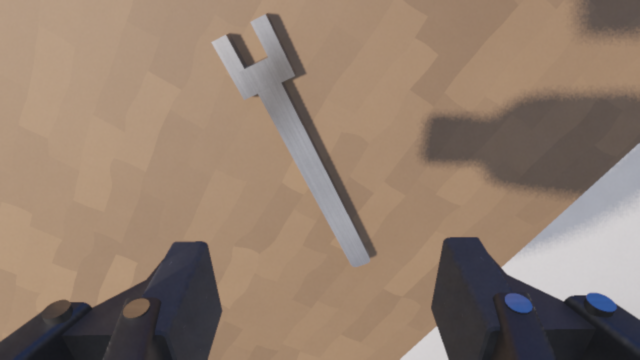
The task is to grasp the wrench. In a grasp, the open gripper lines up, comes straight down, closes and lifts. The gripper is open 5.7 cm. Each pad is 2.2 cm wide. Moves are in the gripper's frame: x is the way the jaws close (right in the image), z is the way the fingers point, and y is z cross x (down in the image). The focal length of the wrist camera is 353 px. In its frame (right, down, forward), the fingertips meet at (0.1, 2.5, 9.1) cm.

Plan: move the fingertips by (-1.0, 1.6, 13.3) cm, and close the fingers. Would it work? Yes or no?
Yes

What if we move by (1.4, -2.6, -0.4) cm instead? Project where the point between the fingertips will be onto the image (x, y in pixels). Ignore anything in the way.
(388, 200)

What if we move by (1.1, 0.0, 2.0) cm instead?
(360, 229)
